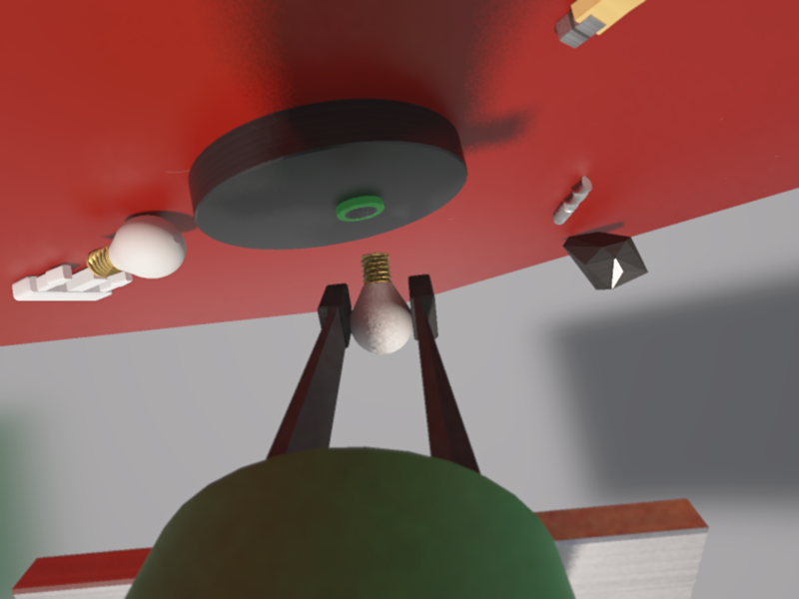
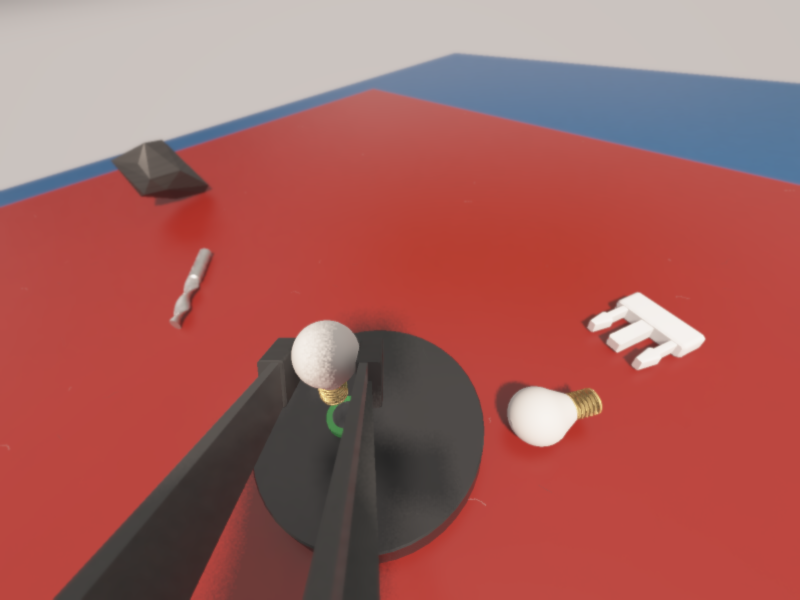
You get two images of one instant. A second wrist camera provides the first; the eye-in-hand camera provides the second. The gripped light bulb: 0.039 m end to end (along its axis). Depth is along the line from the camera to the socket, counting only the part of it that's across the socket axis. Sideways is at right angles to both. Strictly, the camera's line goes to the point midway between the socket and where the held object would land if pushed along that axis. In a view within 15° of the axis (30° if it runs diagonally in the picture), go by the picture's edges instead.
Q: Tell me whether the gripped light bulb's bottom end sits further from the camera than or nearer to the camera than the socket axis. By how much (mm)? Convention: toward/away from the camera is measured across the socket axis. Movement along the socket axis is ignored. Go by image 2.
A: further, 1 mm

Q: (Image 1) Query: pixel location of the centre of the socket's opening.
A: (361, 213)

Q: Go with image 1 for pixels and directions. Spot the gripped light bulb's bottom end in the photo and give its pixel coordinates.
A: (374, 255)

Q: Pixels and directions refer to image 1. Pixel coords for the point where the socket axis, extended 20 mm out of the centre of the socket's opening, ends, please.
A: (371, 260)

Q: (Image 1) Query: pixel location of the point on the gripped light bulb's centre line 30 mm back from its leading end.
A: (382, 330)

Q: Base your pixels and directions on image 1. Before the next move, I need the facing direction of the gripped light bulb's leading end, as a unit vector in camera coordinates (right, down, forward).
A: [-0.11, -0.99, 0.08]

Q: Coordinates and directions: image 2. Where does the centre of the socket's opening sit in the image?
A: (346, 414)

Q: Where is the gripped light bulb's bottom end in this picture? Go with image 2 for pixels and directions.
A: (334, 393)

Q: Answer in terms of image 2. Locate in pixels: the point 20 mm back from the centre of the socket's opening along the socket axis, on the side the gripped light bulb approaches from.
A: (337, 390)

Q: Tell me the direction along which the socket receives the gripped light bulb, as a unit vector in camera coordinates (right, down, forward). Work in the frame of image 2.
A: [0.11, 0.72, 0.68]

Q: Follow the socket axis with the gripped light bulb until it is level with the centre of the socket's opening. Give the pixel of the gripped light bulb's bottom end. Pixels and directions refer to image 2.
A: (343, 414)

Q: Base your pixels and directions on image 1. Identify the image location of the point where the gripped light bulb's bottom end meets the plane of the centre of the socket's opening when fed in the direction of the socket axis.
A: (365, 212)
